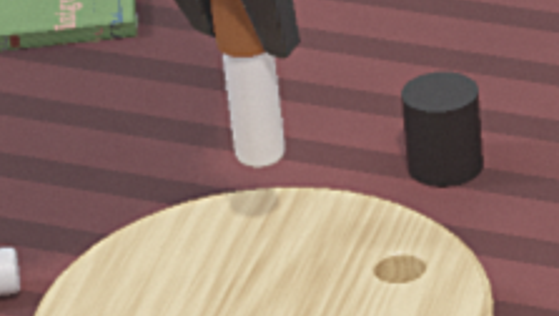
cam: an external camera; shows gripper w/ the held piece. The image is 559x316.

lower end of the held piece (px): [260, 154]
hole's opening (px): [399, 267]
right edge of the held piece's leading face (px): [282, 152]
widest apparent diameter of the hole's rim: 52 px
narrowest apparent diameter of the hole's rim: 29 px
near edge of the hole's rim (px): [401, 282]
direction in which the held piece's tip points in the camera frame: [0.00, 0.83, 0.56]
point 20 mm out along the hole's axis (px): [392, 181]
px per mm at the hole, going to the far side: 2.9
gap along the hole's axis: 1.88 cm
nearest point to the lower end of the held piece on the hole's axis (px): [392, 186]
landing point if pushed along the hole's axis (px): [270, 234]
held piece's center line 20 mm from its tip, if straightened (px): [249, 65]
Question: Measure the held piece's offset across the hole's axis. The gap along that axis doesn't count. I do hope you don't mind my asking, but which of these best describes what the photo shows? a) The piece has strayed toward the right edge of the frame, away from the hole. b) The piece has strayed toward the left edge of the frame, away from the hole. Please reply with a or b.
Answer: b
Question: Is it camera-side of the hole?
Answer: No.
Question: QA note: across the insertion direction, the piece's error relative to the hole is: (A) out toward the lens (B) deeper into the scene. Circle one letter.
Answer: B
